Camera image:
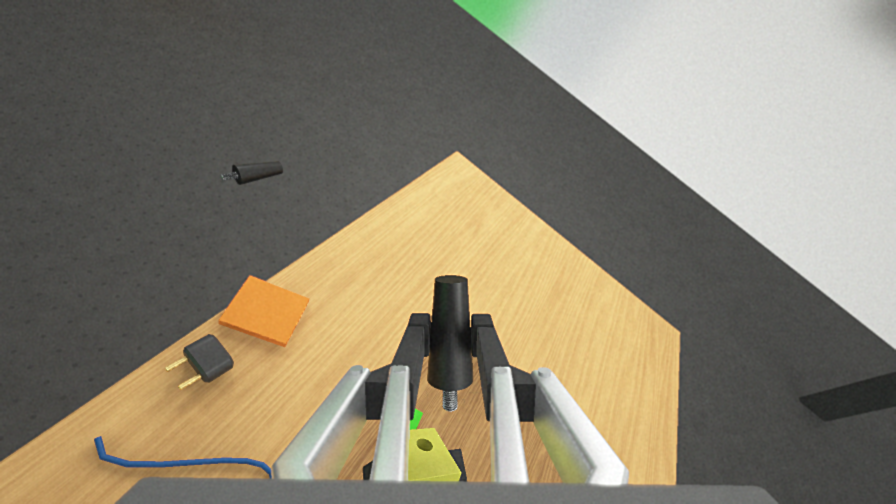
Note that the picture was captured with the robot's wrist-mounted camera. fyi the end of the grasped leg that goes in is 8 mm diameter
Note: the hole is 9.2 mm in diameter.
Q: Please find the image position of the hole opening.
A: (424, 444)

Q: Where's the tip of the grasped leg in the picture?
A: (449, 407)

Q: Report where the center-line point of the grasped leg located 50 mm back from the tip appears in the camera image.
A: (450, 316)

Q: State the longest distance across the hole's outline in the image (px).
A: 17 px

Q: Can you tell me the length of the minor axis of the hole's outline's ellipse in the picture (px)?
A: 12 px

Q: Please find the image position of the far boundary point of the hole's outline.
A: (426, 439)

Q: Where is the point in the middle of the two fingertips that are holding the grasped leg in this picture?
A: (450, 328)

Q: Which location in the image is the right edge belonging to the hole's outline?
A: (432, 448)

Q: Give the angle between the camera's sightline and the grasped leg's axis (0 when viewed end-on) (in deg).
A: 57°

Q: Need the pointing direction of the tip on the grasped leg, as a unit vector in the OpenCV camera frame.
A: [-0.01, 0.98, 0.19]

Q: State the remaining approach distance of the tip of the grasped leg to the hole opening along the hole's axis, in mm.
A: 24.6 mm

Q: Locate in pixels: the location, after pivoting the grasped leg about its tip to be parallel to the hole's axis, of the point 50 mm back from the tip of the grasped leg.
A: (479, 320)

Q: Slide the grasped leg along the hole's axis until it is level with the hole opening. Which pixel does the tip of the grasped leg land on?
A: (436, 447)

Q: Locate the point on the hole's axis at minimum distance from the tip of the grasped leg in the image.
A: (438, 404)

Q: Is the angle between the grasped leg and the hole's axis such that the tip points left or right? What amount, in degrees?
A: right, 16°

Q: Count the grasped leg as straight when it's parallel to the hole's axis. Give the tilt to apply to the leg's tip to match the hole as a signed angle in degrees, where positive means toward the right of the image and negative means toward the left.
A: -16°

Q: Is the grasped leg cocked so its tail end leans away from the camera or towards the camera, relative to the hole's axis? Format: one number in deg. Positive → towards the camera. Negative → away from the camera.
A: 4

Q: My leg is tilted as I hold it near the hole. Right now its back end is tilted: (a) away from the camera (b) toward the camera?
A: b

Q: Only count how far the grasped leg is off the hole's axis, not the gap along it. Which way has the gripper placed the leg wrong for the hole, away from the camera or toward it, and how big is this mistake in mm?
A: Away from the camera, 1.6 mm.

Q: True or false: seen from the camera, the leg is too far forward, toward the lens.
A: False
